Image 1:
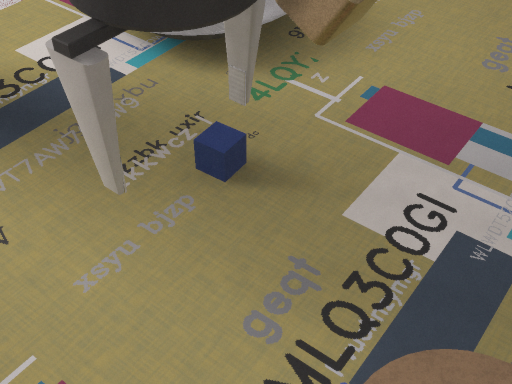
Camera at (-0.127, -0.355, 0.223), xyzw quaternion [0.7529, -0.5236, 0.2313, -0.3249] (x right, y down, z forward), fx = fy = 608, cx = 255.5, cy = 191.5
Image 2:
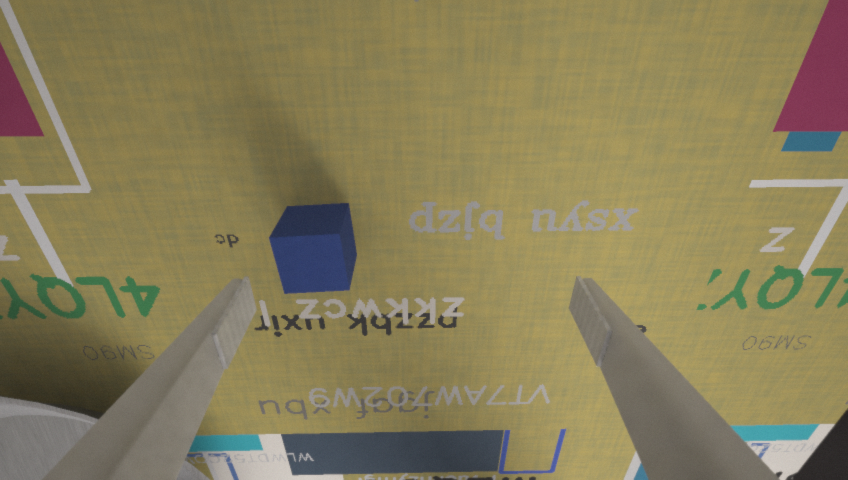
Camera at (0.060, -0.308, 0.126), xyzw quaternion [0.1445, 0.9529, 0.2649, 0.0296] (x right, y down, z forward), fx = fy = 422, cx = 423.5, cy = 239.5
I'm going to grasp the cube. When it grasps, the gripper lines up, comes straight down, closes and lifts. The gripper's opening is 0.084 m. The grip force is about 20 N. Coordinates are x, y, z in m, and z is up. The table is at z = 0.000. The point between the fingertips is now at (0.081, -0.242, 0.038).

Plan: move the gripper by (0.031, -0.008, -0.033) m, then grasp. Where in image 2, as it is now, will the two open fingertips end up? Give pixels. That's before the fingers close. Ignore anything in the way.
(190, 235) and (445, 235)

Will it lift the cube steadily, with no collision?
Yes.
